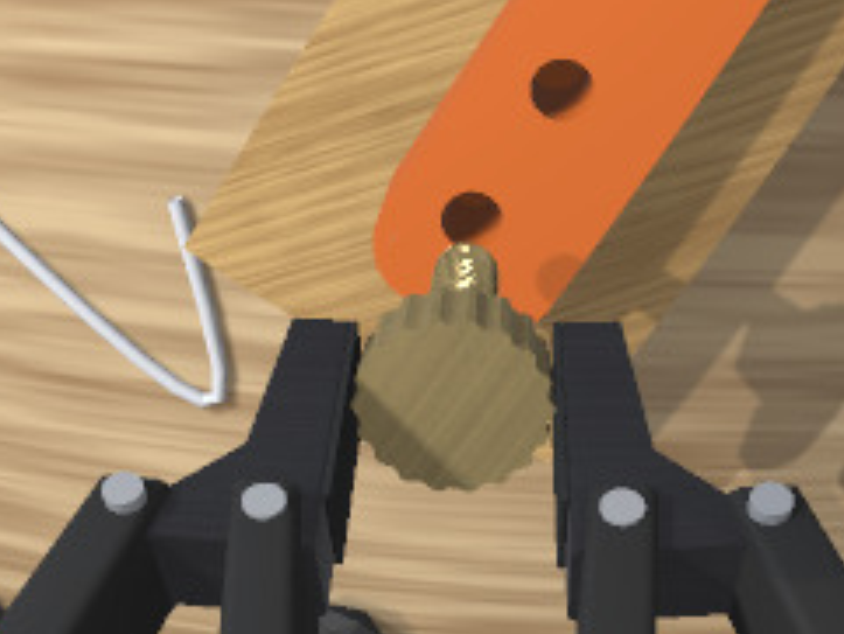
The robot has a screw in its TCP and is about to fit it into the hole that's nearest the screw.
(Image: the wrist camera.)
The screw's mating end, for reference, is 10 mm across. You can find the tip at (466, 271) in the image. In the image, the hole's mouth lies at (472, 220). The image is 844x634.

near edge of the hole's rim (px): (474, 191)
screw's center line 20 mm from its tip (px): (460, 328)
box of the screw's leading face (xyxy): [435, 242, 497, 300]
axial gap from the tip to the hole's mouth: 2.25 cm
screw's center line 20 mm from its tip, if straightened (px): (460, 328)
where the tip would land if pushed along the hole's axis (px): (471, 220)
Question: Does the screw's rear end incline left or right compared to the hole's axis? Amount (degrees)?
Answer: 0°
